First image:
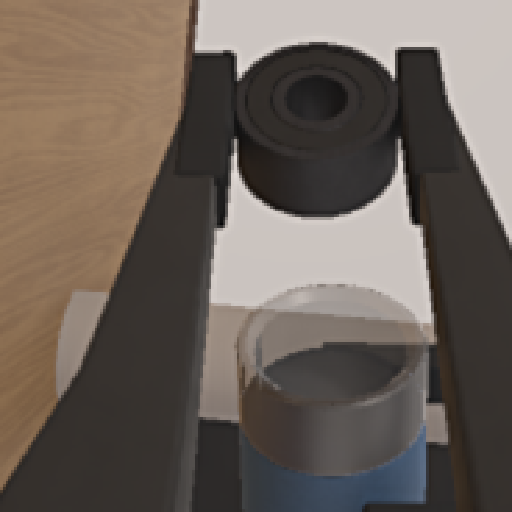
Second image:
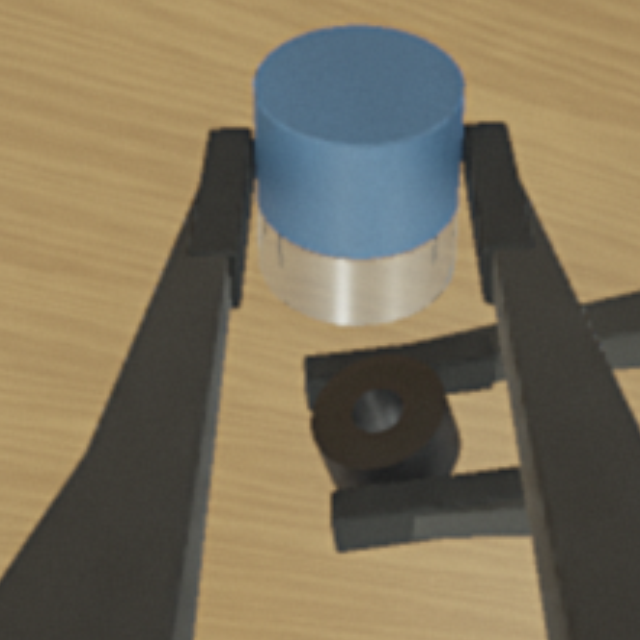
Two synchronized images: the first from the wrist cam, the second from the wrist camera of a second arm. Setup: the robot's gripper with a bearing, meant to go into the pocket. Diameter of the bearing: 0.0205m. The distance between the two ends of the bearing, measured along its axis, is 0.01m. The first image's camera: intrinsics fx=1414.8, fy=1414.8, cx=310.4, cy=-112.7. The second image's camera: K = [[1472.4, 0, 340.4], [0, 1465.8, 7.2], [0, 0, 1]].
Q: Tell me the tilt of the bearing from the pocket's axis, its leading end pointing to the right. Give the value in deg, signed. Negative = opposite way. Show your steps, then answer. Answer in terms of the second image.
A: Leading end at (377, 409)
10 mm back along its center line: (394, 452)
If it were straight, that would be at (376, 456)
The difference has a component of 18.2 px to the right
At about 6.71 px/mm, that's 18.2 / 6.71 = 2.7 mm
Its rear end leans asin(2.7 / 10) = 16° that way, so its leading end points to the left
Answer: -16
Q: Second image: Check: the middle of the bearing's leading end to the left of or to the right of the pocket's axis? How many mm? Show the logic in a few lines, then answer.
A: Leading end at (377, 409), pocket at (357, 257)
Gap along the axis ≈ 31.3 mm
Pushed straight in, it lands at (381, 247)
Its miss has a component of 24.0 px to the right
Scale that way ≈ 7.5 px/mm
Offset = 24.0 / 7.5 = 3.2 mm
Answer: 3.2 mm right
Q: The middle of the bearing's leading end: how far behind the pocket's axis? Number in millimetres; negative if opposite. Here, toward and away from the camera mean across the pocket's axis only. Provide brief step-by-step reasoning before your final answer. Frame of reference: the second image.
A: The second image: leading end at (377, 409), pocket at (357, 257)
The first image: leading end at (317, 155), pocket at (331, 340)
Let g be the gap along the axis, d the offset away from the second image's camera, and s the offset to the right in the second image
s ≈ 3.2 mm
In the second image it looks 21.9 mm out along the axis: 0.74 g - 0.67 d + 0.01 s = 21.9
In the first image it looks -1.4 mm across the axis (right is positive): -0.98 d + 0.2 s = -1.4
Solving: g = 31.4 mm, d = 2.1 mm
Answer: 2.1
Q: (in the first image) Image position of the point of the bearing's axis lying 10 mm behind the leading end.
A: (316, 98)
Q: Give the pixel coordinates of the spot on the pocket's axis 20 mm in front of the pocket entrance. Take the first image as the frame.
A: (329, 215)
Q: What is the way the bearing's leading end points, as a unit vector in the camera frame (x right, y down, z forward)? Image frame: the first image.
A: [0.01, 0.80, 0.60]
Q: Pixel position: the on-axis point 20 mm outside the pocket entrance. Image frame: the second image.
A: (355, 364)
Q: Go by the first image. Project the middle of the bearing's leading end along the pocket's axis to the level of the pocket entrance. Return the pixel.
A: (320, 358)
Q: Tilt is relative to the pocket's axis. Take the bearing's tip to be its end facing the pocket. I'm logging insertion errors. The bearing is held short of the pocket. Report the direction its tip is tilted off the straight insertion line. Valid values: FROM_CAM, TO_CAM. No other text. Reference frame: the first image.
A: FROM_CAM
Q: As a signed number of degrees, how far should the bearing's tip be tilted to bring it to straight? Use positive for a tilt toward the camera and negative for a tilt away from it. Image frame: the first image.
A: +16°
